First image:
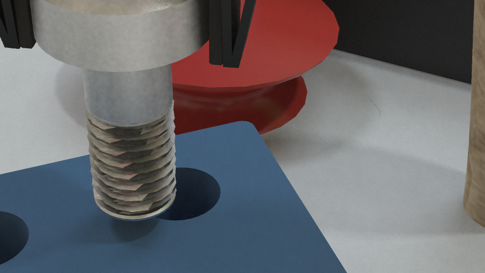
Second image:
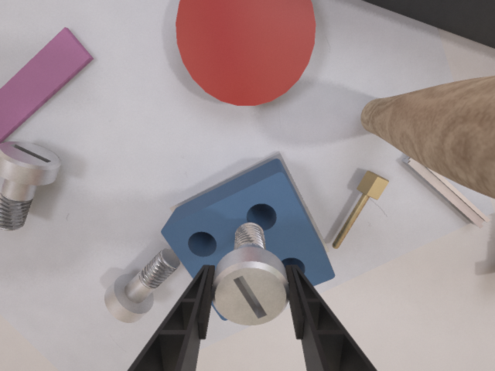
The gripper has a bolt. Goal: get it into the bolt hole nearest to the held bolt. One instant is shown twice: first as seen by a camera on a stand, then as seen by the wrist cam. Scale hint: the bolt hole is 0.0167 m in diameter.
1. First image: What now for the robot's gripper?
Tilt the bolt's back end 2° to the left, pivoting on its tip. Shift the bolt 8 mm to the right and 6 mm away from the viewer. Then push it straight in.
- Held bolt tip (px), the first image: (135, 196)
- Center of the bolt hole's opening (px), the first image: (178, 193)
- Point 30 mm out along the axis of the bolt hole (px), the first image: (168, 64)
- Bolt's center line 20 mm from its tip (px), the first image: (129, 109)
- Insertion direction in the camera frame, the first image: [0.03, 0.81, 0.58]
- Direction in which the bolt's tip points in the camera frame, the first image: [-0.01, 0.81, 0.58]
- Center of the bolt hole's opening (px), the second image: (261, 217)
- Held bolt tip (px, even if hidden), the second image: (249, 234)
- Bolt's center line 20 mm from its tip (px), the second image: (249, 255)
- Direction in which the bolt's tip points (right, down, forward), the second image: [0.00, -0.33, 0.94]
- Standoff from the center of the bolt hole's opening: 5 mm
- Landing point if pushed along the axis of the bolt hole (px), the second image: (249, 230)
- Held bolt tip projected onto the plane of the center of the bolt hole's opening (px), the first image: (137, 217)

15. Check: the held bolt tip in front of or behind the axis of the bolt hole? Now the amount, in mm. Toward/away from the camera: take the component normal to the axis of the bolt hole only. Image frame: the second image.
Behind, 8 mm

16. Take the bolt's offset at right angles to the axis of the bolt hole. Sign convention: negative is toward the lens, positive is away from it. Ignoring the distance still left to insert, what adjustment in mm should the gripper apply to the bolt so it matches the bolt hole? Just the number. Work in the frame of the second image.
-8
